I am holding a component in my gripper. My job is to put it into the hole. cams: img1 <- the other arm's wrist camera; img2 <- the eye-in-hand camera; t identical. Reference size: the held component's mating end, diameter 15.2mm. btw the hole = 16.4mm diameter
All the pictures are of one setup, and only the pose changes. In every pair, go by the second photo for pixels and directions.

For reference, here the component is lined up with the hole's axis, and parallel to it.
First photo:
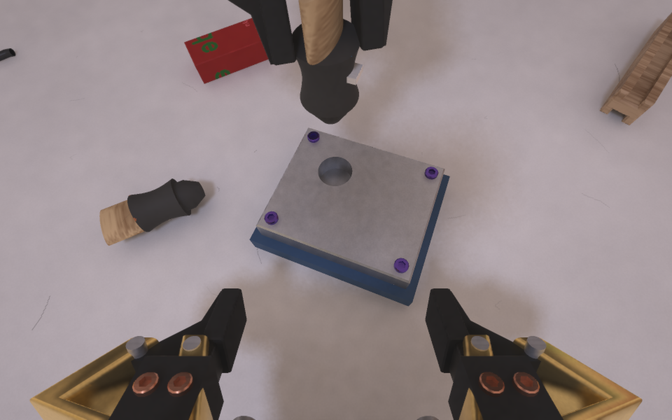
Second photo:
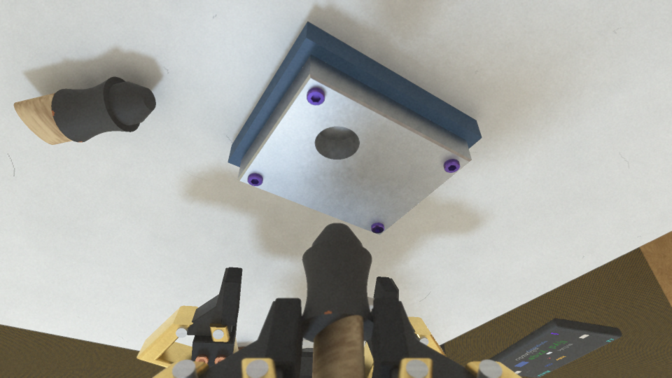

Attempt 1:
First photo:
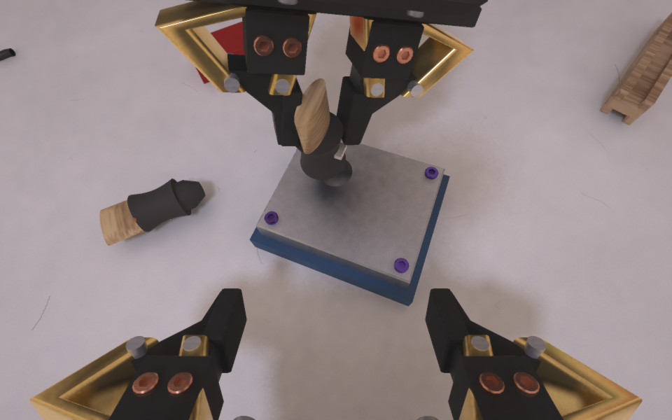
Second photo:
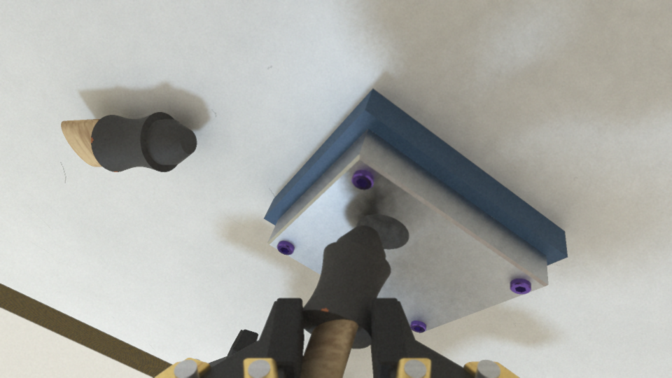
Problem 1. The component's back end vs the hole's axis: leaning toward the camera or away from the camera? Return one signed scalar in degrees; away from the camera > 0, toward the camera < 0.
3.3
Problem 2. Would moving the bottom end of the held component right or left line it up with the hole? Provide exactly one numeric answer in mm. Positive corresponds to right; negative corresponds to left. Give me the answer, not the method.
4.5
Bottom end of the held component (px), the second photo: [366, 233]
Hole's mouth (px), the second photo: [382, 232]
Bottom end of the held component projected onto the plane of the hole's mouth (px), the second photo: [367, 229]
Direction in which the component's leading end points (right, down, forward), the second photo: [0.31, -0.73, 0.61]
